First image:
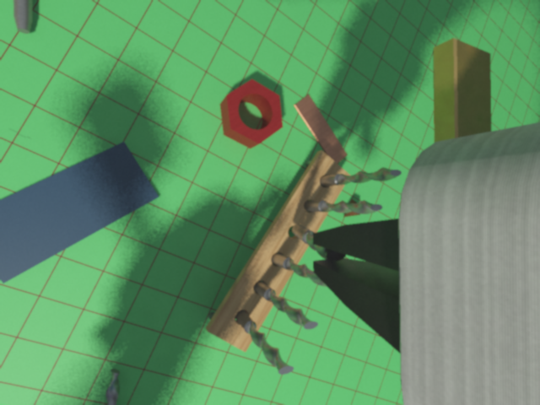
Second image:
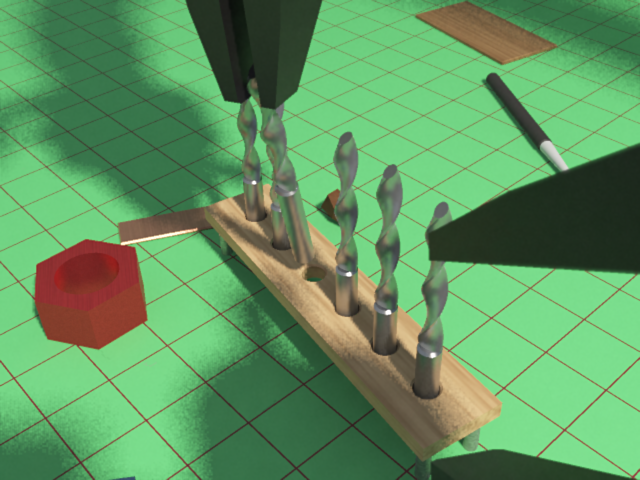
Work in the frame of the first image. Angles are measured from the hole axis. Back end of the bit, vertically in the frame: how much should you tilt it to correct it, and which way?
4.7°, up
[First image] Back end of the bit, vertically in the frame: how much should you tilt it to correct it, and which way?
4.7°, up
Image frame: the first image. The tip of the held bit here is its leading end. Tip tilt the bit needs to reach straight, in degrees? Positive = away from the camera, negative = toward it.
-17.4°
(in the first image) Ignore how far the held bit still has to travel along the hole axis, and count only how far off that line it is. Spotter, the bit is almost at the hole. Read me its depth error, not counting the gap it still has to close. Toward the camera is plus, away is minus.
+2.3 mm
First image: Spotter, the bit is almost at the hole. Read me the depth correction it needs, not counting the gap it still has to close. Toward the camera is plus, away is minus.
-2.3 mm
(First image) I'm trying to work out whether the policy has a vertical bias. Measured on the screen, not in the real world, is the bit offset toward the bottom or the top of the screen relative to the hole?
Top
